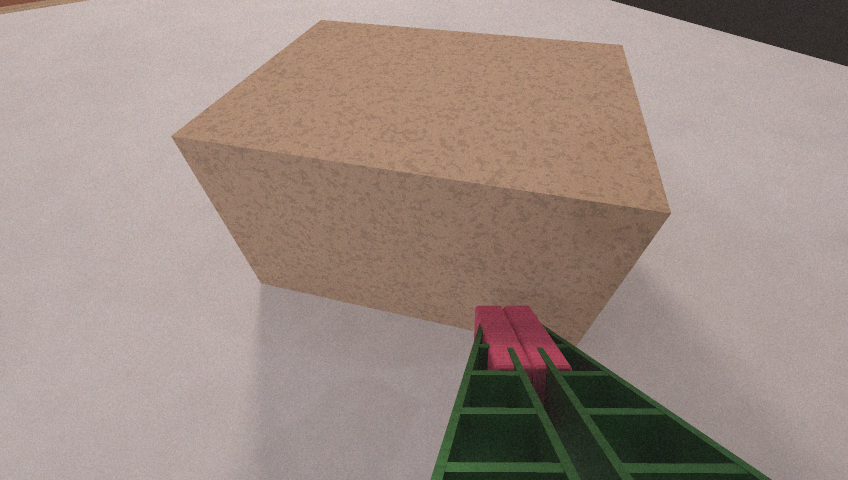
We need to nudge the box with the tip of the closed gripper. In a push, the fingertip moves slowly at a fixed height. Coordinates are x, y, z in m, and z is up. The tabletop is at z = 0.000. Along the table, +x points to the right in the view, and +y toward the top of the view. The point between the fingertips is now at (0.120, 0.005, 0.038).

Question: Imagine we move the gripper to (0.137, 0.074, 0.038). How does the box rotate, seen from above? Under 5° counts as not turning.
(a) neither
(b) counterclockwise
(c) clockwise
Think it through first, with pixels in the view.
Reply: The push goes from (501, 336) to (518, 185).
In the view, it goes mostly up.
The center of mass is at (433, 169).
The push's line passes right of the center of mass.
Pushing up, right of the center of mass, turns it counterclockwise.
Answer: b
